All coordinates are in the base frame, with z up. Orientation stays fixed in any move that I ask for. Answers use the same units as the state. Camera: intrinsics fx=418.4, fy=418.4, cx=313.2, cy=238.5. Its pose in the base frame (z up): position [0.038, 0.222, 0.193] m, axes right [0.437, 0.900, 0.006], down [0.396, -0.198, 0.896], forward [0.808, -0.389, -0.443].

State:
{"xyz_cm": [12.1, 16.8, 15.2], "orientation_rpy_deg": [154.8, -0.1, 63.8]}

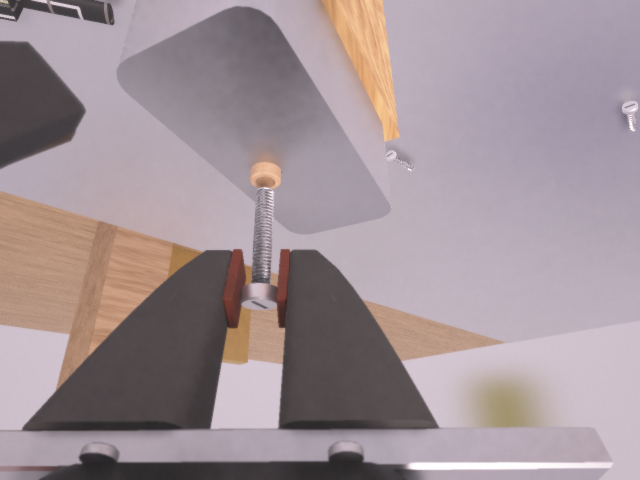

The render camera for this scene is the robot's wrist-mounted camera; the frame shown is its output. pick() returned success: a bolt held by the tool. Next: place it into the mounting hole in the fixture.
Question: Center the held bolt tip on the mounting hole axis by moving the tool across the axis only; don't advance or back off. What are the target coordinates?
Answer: [12.1, 16.8, 15.2]
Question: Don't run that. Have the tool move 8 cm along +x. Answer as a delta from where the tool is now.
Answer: [8.0, 0.0, 0.0]
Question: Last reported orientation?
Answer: [154.8, -0.1, 63.8]
